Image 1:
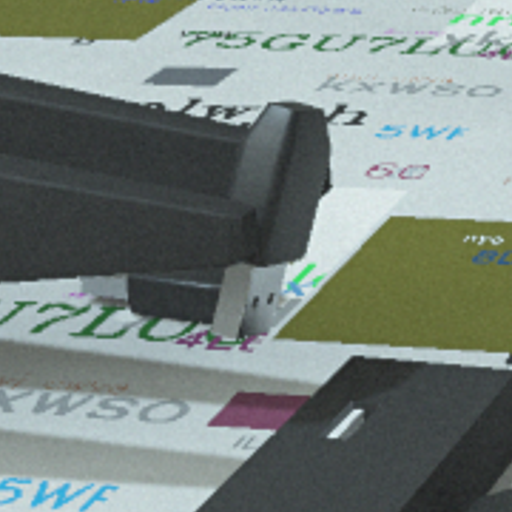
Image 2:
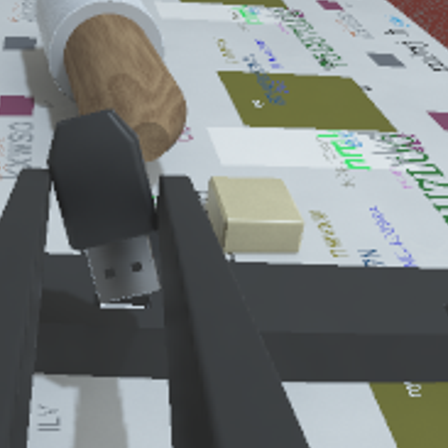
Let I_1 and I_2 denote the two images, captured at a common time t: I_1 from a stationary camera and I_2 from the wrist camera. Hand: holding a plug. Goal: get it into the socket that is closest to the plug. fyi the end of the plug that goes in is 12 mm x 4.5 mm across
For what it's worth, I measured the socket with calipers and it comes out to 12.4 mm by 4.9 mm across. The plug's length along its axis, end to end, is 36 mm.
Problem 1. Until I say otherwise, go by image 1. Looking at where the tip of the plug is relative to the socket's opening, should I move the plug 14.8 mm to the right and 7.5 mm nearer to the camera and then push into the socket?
No. Tilt the plug's rear end 19.2 deg to the left and 9.9 deg nearer to the camera, pivoting on its tip. Then make that move, and guide it straight in.
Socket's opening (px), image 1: (350, 419)
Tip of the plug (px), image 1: (240, 332)
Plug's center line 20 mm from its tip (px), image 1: (272, 205)
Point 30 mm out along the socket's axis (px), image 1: (332, 235)
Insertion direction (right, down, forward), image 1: [0.03, 0.95, 0.31]
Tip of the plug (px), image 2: (130, 293)
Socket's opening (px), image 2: (122, 301)
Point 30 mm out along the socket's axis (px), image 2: (132, 177)
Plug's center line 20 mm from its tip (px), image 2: (105, 196)
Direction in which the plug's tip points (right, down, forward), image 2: [0.25, 0.94, 0.22]
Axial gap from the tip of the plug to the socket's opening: 13.1 mm
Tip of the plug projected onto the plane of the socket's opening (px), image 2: (125, 347)
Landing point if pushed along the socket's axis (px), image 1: (249, 411)
